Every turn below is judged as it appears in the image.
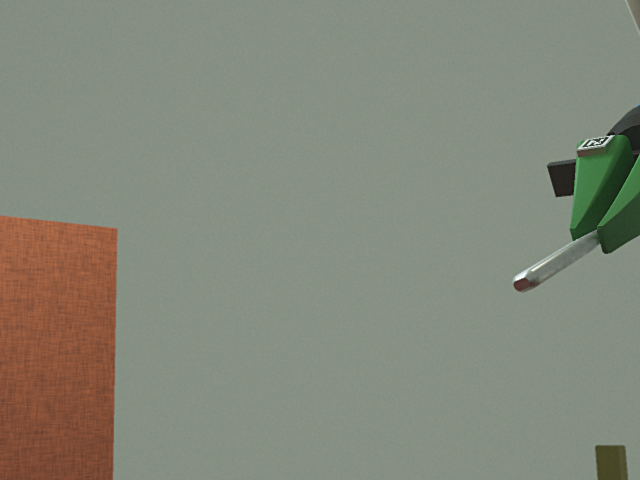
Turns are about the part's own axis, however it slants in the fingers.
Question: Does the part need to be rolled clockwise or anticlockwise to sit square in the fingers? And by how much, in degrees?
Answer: Clockwise, 20 degrees
